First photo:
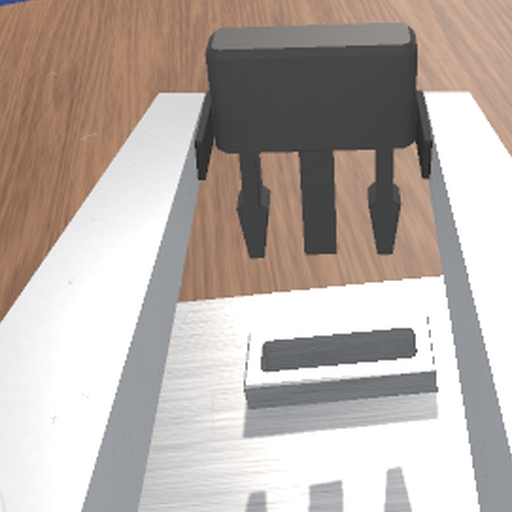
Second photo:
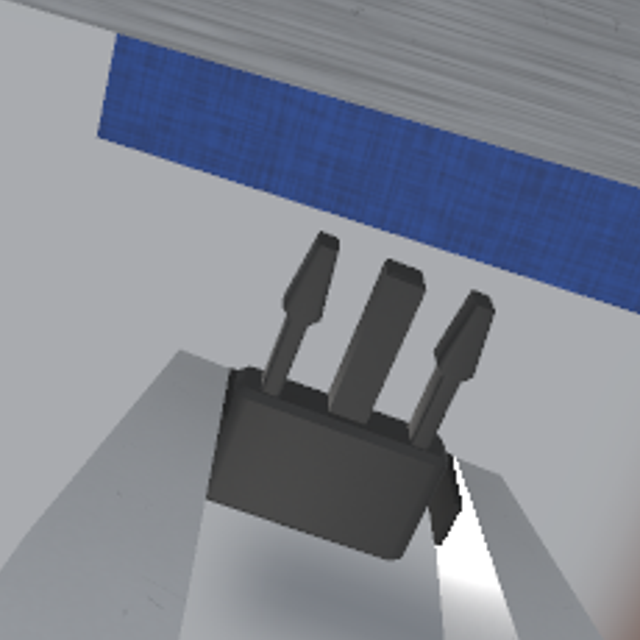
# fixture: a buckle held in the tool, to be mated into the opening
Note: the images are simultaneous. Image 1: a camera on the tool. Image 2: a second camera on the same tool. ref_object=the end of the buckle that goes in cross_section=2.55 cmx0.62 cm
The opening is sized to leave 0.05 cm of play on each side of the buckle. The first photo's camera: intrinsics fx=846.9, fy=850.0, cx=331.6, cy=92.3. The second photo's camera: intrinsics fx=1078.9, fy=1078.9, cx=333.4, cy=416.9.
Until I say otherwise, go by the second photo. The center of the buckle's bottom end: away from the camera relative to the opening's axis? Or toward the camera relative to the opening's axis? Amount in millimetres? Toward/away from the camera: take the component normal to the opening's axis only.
away, 4 mm

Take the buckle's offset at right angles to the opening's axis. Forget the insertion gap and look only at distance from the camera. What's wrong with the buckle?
Too far from the camera.

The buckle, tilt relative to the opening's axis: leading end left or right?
right

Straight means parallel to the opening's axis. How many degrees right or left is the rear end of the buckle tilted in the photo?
6° left.

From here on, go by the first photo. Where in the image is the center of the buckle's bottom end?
(321, 244)

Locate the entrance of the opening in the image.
(338, 349)

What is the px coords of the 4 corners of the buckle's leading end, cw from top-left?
(251, 233), (390, 229), (393, 254), (248, 258)

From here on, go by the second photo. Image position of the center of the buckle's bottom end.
(407, 271)

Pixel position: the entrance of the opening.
(459, 119)

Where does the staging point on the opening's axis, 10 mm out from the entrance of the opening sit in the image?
(431, 204)

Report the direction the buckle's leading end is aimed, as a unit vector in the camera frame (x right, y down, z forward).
[0.37, -0.84, -0.40]

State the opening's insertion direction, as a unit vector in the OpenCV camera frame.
[0.28, -0.87, -0.40]

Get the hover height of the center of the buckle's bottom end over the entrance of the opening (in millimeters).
19 mm

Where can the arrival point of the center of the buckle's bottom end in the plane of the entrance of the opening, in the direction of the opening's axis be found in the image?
(458, 113)

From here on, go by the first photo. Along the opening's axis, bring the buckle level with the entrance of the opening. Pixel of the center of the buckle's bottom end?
(335, 330)
